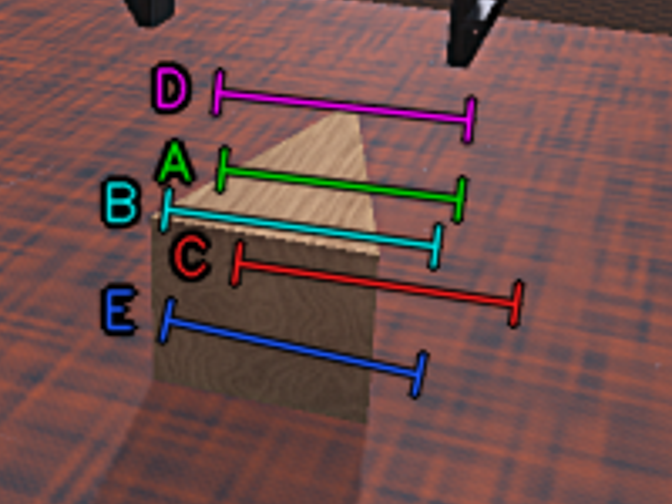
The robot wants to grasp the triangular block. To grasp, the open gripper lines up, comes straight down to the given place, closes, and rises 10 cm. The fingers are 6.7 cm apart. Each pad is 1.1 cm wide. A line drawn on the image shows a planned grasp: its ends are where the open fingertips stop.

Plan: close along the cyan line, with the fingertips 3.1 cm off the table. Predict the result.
It's held firmly, and lifts cleanly.
